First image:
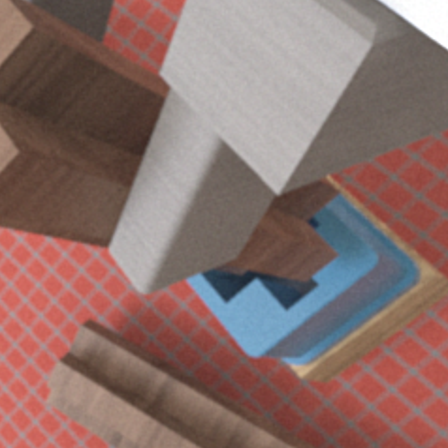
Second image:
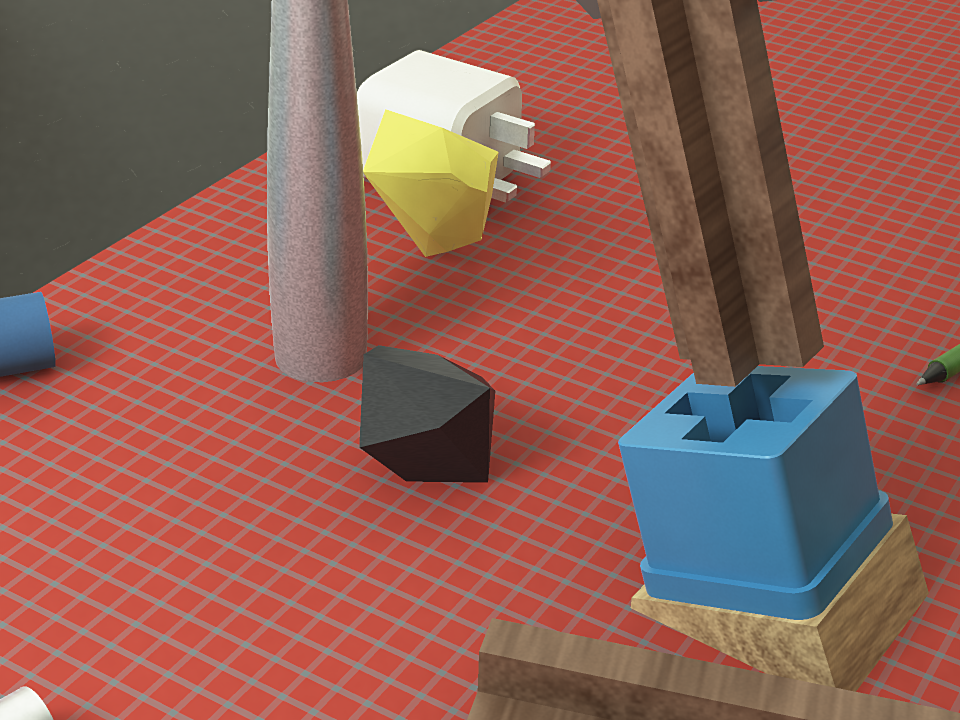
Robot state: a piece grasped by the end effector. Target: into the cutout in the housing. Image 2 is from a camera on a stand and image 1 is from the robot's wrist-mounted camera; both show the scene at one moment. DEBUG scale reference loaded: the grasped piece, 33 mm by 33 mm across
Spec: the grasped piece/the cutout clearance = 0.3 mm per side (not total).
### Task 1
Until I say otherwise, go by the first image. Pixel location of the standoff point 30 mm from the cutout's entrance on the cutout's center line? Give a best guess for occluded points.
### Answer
(214, 236)

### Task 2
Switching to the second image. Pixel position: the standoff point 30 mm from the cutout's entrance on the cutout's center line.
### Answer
(711, 288)

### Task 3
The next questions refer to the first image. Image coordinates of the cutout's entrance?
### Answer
(257, 250)

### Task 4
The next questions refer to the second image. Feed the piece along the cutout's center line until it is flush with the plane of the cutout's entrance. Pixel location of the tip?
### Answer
(757, 386)

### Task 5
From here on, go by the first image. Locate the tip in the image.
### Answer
(275, 220)

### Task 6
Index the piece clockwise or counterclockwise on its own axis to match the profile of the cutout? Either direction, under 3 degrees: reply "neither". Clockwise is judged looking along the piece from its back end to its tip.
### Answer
neither

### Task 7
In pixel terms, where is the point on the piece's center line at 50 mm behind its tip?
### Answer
(194, 190)

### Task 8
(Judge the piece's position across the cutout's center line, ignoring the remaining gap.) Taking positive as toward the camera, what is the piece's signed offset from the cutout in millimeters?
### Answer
+4.6 mm

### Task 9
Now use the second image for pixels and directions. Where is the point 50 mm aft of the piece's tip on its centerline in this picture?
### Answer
(708, 152)

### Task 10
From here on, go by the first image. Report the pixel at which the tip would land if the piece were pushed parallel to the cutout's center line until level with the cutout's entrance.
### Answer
(286, 224)

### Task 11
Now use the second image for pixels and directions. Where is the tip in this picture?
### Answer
(750, 352)

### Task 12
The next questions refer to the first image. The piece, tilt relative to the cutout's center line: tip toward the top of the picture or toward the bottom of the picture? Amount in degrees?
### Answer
Up, 1.0 degrees

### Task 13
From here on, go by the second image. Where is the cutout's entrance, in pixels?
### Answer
(737, 406)

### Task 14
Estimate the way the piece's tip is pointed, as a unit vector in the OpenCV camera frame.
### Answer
[0.25, 0.89, 0.37]

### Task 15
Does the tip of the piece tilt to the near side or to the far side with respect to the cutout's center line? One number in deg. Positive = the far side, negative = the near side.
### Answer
1.0

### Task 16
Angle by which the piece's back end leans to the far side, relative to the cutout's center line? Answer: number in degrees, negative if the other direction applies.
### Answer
-1.0
